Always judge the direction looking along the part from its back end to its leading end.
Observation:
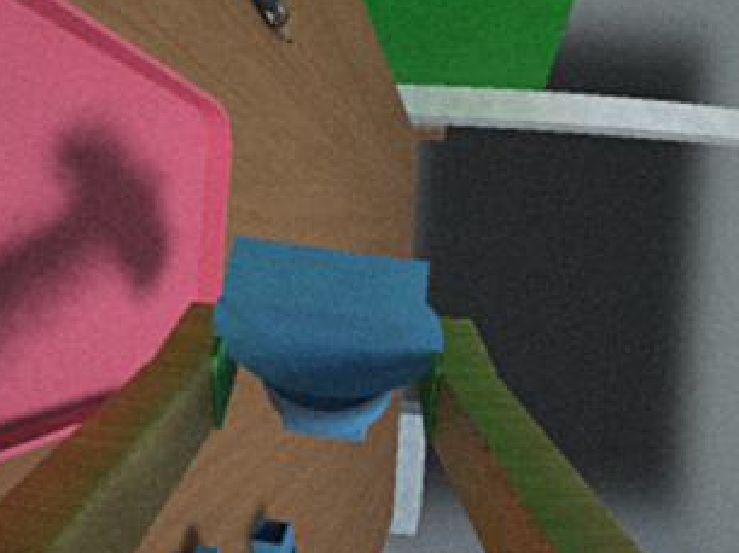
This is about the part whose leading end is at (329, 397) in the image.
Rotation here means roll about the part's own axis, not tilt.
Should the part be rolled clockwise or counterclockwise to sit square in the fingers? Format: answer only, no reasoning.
Counterclockwise
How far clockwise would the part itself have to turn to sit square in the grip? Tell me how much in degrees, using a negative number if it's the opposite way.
-5
